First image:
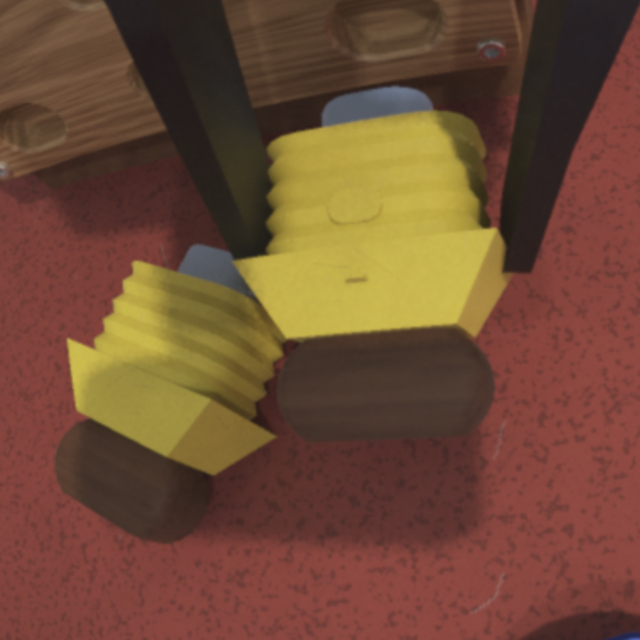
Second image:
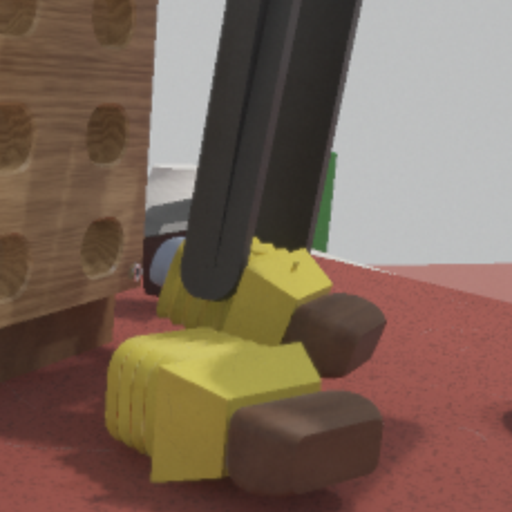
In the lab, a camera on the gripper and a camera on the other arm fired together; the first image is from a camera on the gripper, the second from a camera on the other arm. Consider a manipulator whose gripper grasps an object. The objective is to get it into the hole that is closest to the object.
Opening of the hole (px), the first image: (385, 26)
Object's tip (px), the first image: (377, 107)
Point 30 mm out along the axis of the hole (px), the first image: (372, 143)
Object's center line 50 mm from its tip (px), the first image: (386, 393)
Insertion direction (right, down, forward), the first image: [0.03, -0.95, 0.30]
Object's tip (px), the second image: (167, 259)
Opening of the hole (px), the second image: (103, 248)
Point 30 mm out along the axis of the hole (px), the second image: (196, 261)
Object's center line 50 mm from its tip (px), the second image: (338, 335)
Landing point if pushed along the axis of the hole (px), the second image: (102, 250)
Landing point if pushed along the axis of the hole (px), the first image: (385, 28)

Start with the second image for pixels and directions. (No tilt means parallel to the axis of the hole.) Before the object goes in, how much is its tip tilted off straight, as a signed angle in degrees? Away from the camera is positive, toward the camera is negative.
-4°

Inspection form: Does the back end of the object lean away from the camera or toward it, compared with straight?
The back end leans 4° away from the camera.

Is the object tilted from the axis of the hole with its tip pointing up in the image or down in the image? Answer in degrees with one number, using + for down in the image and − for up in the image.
-15

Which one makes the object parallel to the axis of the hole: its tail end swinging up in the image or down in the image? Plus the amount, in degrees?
Up, 15 degrees

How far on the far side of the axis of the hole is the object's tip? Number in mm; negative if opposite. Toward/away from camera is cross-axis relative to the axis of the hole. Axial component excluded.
0.0

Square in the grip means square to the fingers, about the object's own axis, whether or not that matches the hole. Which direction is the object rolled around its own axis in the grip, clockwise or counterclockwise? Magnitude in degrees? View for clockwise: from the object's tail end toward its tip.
Counterclockwise, 14 degrees
